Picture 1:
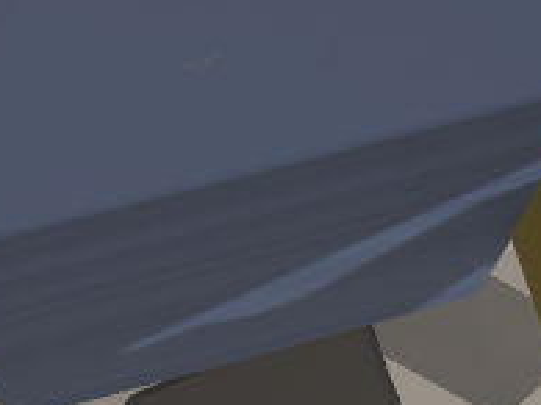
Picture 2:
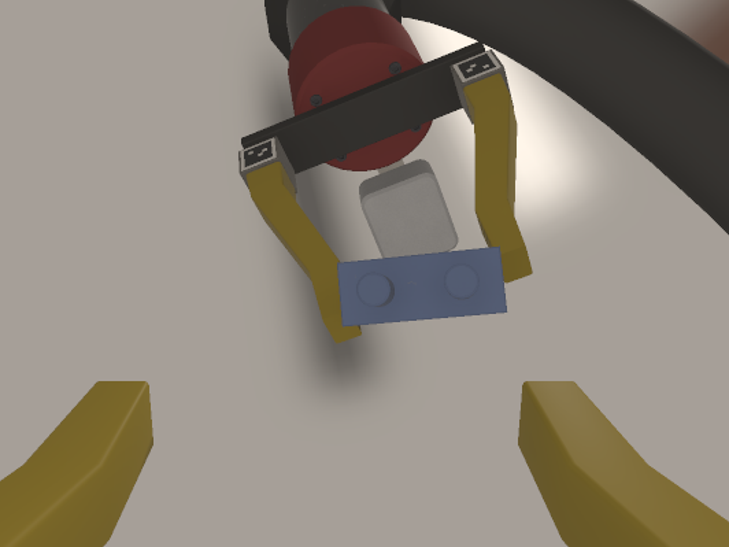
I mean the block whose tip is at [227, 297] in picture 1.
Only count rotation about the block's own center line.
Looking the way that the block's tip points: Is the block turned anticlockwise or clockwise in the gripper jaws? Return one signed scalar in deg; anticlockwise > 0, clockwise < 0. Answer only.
15
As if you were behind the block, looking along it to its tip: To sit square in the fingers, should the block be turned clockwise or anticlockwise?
Clockwise
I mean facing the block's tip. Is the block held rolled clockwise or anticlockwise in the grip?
Clockwise
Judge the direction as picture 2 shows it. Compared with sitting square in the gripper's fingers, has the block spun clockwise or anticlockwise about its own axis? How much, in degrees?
Clockwise, 15 deg
